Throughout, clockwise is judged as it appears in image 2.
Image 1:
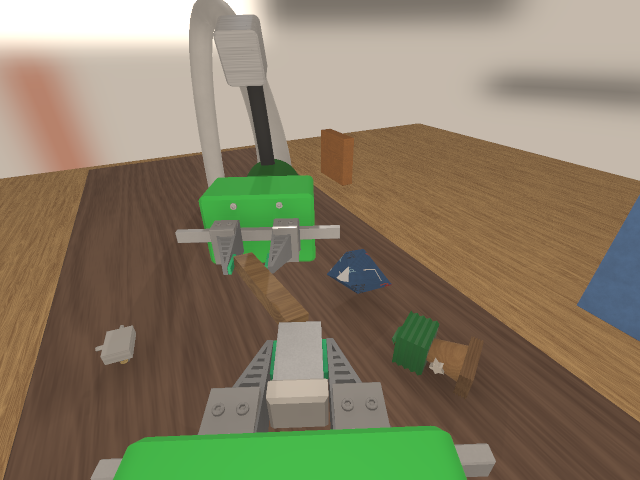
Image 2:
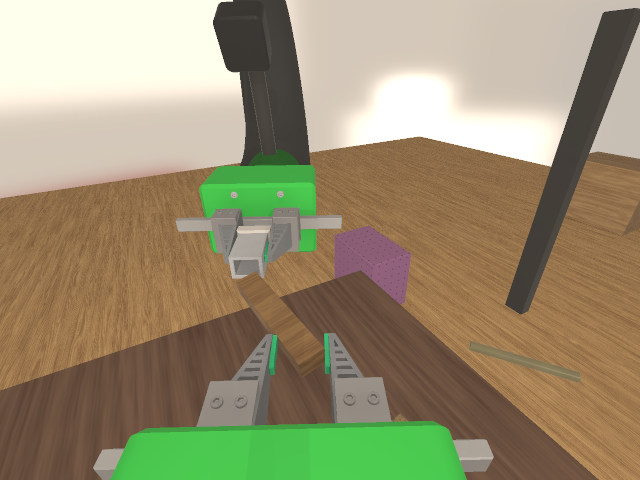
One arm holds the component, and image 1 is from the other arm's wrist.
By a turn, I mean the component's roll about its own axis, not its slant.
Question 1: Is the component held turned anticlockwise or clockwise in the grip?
anticlockwise
